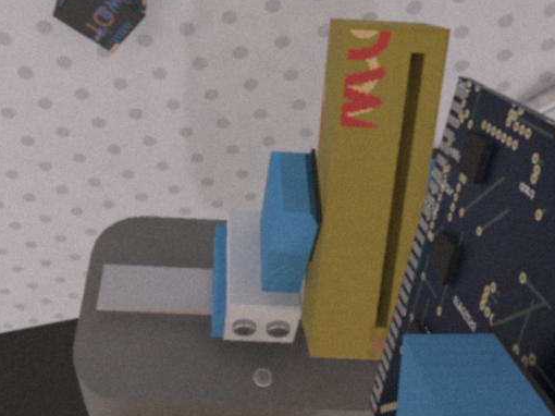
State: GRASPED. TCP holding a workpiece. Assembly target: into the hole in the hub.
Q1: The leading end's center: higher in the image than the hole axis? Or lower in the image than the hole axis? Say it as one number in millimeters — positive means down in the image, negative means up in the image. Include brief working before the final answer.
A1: Leading end at (415, 252), hole at (398, 199)
Gap along the axis ≈ 25.9 mm
Pushed straight in, it lands at (374, 196)
Its miss has a component of 3.1 px up in the image
Scale that way ≈ 4.91 px/mm
Offset = 3.1 / 4.91 = 0.6 mm
Answer: -0.6
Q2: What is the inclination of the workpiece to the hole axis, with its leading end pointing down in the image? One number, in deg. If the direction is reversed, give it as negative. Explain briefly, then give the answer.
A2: Leading end at (415, 252)
20 mm back along its center line: (462, 325)
If it were straight, that would be at (463, 320)
The difference has a component of 4.8 px down in the image
At about 7.25 px/mm, that's 4.8 / 7.25 = 0.7 mm
Its rear end leans asin(0.7 / 20) = 2° that way, so its leading end points up in the image
Answer: -2
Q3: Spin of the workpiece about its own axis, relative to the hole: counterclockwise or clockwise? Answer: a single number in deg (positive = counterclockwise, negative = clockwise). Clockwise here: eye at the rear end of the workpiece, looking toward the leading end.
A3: -6
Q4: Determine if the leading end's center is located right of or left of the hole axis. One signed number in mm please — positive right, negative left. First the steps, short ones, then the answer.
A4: Leading end at (415, 252), hole at (398, 199)
Gap along the axis ≈ 25.9 mm
Pushed straight in, it lands at (374, 196)
Its miss has a component of 24.3 px left
Scale that way ≈ 5.19 px/mm
Offset = 24.3 / 5.19 = 4.7 mm
Answer: -4.7
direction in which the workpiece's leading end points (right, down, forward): [0.00, -0.31, 0.95]
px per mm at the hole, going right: 5.2
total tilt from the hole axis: 2°
